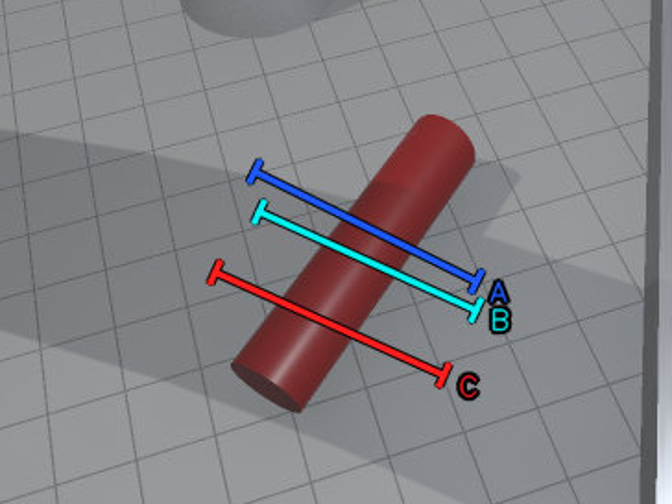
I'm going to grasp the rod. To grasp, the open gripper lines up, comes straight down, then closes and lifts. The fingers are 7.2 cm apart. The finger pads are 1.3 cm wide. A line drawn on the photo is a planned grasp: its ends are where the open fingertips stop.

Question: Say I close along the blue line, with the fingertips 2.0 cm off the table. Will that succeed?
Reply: No.
